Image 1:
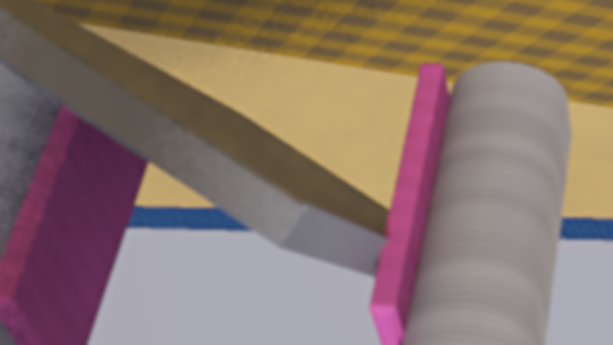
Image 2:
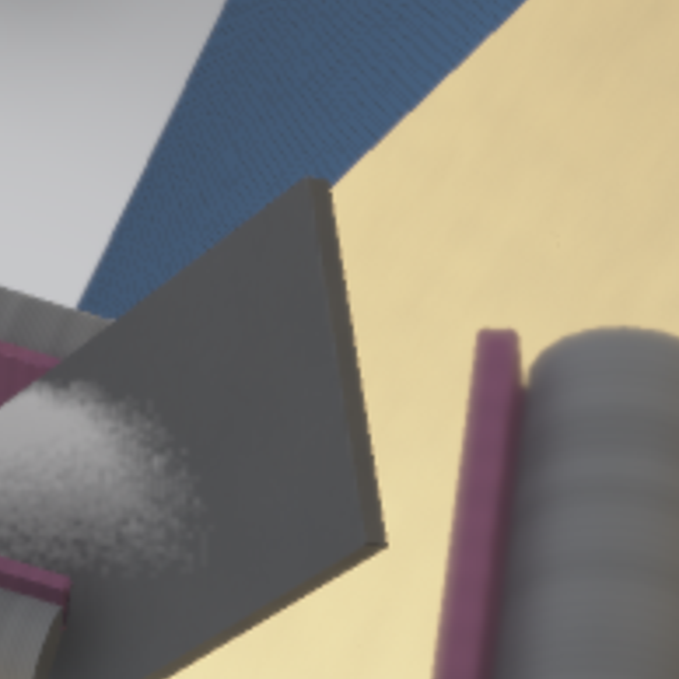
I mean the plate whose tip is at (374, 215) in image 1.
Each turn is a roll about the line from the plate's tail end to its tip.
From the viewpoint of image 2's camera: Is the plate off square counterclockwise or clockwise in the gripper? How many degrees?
31° counterclockwise
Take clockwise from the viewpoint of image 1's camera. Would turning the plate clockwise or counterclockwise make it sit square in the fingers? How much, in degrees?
31° counterclockwise
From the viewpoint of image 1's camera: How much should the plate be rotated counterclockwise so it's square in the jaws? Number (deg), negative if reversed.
31
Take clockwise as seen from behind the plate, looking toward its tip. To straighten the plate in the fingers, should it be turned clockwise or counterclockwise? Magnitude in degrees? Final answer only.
31° counterclockwise
